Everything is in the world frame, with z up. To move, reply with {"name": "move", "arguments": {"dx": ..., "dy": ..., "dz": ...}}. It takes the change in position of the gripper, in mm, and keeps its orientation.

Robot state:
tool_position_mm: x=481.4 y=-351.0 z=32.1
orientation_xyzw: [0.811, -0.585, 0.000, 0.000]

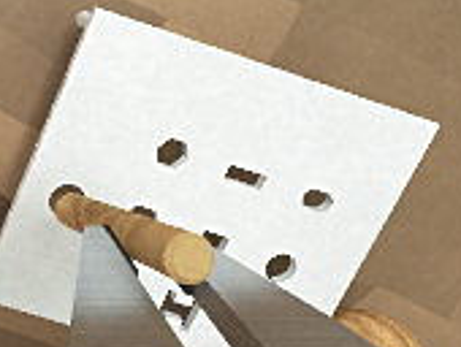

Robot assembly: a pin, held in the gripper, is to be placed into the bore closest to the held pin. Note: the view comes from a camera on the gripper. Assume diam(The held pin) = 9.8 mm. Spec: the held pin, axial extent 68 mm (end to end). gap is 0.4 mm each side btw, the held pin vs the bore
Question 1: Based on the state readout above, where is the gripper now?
x=481.4 y=-351.0 z=32.1

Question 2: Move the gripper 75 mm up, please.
{"name": "move", "arguments": {"dx": 0.0, "dy": 0.0, "dz": 75.0}}
